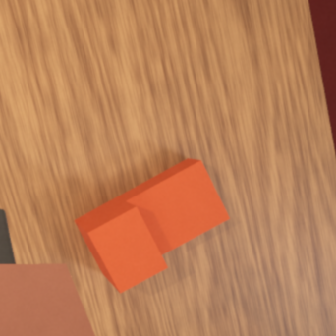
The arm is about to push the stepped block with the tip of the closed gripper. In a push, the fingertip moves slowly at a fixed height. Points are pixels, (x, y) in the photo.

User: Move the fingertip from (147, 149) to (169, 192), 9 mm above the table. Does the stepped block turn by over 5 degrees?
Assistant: Yes.

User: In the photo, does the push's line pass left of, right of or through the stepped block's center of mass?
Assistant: Right of it

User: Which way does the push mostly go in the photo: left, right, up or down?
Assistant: down
